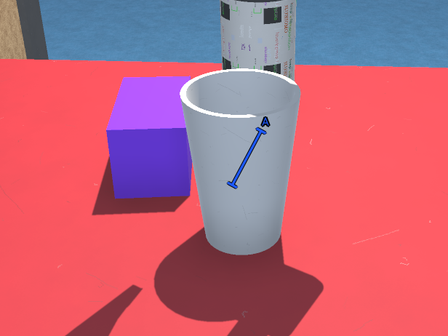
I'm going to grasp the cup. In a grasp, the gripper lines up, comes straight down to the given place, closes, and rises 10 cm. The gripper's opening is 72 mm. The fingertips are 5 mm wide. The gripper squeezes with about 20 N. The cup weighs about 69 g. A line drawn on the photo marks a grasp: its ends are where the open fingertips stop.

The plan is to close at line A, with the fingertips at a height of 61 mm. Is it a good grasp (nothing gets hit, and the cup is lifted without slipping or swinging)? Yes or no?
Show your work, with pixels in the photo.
Open fingertips: (232, 185) and (261, 130)
Way in: a finger hits the cup at (257, 70).
Answer: No
